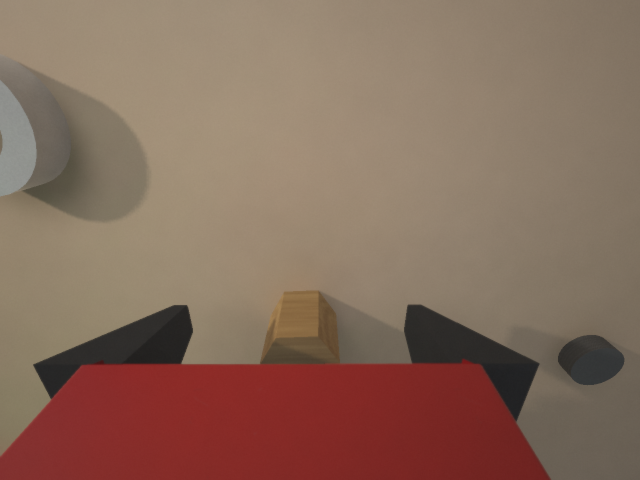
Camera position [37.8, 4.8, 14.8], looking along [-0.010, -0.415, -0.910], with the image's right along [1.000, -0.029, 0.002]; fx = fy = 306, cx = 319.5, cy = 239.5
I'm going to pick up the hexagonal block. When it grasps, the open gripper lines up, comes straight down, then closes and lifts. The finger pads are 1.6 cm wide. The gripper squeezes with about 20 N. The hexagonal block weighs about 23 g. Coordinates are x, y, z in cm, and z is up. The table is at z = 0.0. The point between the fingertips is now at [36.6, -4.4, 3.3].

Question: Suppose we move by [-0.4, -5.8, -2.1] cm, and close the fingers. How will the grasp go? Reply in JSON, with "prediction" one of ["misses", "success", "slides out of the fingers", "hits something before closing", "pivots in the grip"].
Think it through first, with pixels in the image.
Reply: Open fingertips: [216, 372] and [380, 371]
Their height above the table: 1.2 cm
Way in: clear.
Between the pads: nothing. They close 0.8 cm to the side of it.
Answer: {"prediction": "misses"}

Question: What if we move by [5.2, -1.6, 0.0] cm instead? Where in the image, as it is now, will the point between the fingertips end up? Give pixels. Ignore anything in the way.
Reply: [407, 341]
